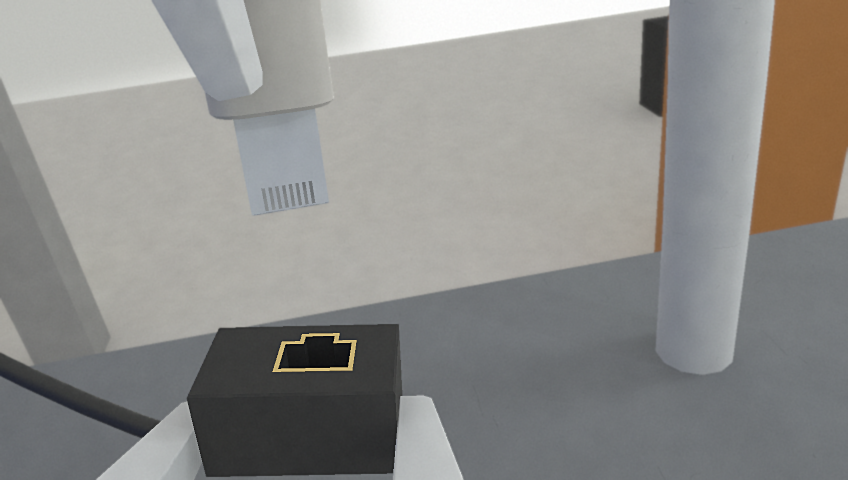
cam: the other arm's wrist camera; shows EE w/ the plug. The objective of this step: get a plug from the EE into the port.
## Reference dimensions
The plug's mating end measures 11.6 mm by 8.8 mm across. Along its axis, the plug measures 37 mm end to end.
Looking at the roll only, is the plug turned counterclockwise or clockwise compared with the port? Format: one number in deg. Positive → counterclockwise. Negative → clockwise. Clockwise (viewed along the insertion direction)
+16
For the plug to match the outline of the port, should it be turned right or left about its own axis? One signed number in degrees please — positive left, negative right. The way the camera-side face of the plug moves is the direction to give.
+16
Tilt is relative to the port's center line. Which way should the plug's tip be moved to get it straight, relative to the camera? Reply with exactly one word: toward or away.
away
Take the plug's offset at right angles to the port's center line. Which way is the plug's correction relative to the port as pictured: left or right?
Right
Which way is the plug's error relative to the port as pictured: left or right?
Left
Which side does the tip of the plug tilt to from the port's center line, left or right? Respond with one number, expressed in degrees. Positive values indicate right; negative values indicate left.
+2
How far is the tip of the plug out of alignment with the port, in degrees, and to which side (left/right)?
2 degrees, right
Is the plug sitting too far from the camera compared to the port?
Yes
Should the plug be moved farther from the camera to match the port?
No
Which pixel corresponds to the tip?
[289, 203]
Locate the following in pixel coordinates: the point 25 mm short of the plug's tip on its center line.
[260, 36]
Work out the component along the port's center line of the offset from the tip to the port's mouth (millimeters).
29.0 mm
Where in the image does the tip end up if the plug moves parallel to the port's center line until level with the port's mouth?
[308, 353]
